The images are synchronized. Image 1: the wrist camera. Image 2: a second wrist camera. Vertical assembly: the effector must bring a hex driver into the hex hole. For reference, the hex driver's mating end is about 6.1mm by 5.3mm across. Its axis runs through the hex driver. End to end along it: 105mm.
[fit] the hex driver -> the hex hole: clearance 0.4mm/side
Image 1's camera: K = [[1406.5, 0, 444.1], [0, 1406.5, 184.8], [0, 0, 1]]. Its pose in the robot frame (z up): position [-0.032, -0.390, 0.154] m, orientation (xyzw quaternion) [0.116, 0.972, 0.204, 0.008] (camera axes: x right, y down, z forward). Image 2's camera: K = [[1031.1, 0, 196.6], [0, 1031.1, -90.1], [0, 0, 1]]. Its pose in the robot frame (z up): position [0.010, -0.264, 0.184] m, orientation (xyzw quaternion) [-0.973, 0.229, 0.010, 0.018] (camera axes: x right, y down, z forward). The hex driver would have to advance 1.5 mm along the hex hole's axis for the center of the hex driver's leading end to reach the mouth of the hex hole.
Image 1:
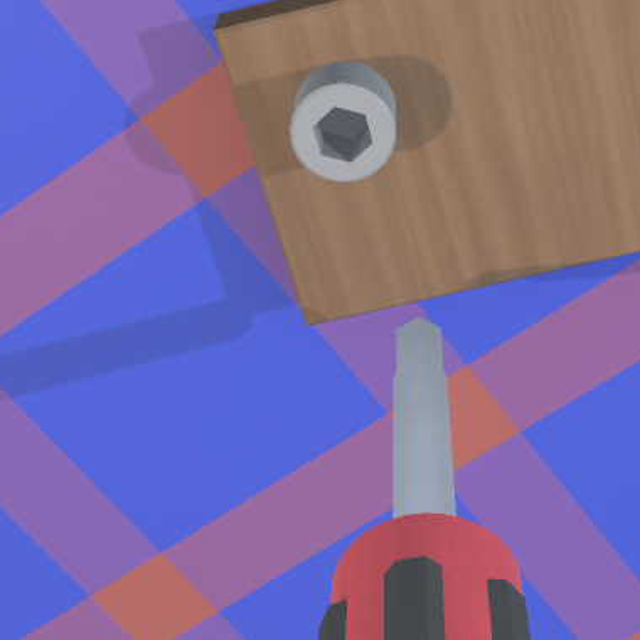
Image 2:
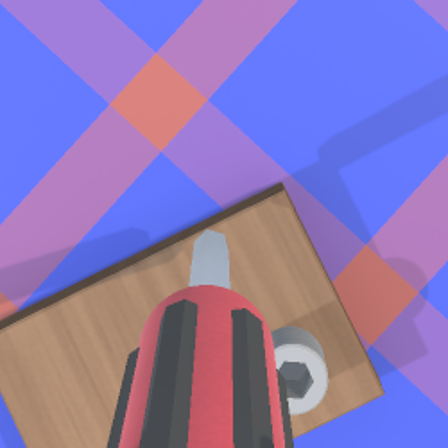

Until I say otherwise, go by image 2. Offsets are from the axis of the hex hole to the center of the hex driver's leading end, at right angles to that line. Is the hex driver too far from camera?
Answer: No
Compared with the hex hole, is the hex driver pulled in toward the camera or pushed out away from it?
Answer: Pulled in
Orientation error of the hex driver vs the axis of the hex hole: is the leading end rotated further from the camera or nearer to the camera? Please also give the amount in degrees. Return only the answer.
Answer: 0 deg
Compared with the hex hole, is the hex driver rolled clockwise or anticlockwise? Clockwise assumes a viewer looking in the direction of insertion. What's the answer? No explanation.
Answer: clockwise
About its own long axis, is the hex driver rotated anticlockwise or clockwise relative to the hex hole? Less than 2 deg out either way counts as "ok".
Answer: clockwise
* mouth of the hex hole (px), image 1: x=342, y=134
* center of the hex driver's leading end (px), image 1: x=418, y=338
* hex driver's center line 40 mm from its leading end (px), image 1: x=425, y=553
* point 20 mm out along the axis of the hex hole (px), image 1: x=336, y=208
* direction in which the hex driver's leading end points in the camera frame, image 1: [-0.03, -0.40, 0.92]
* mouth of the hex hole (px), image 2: x=293, y=380
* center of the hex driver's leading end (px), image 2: x=211, y=246
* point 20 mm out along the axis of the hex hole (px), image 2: x=302, y=436
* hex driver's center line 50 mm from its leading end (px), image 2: x=205, y=369
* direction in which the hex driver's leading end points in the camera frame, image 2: [0.03, 0.03, 1.00]
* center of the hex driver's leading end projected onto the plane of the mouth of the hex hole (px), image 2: x=211, y=243
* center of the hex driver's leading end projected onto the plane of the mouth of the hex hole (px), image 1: x=418, y=331
